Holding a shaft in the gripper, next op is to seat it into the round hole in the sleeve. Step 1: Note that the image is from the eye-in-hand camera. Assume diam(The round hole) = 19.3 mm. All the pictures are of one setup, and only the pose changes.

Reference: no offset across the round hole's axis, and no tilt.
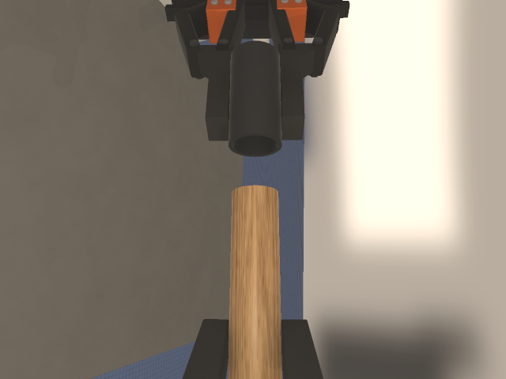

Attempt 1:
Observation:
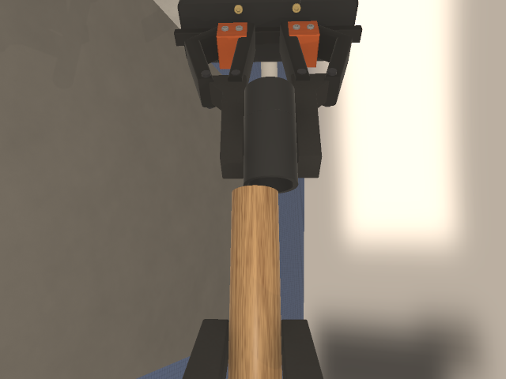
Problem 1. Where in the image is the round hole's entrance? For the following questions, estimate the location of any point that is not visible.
(270, 185)

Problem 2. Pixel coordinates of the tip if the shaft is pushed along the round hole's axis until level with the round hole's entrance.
(254, 183)

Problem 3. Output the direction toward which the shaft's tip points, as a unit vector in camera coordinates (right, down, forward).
[0.00, -0.94, 0.33]

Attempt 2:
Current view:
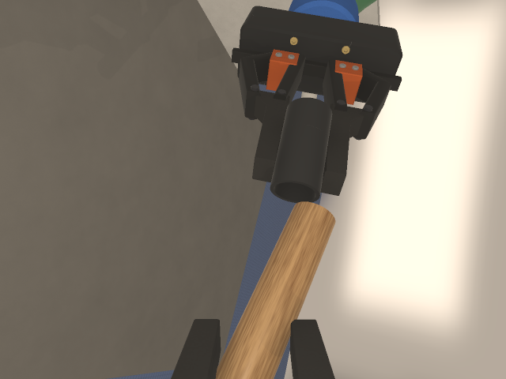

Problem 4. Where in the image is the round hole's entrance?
(294, 192)

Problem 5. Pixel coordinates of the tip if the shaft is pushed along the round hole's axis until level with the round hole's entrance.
(317, 193)

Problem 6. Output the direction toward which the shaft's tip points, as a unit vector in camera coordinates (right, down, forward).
[0.43, -0.76, 0.49]
